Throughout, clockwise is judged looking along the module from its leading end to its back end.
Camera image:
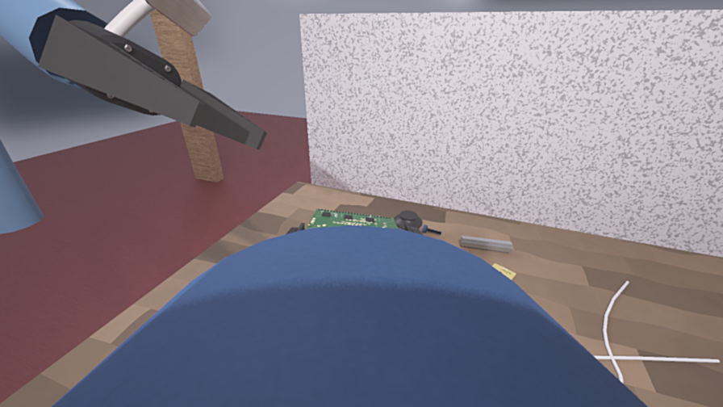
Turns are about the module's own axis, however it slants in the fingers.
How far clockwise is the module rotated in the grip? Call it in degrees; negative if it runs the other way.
-7
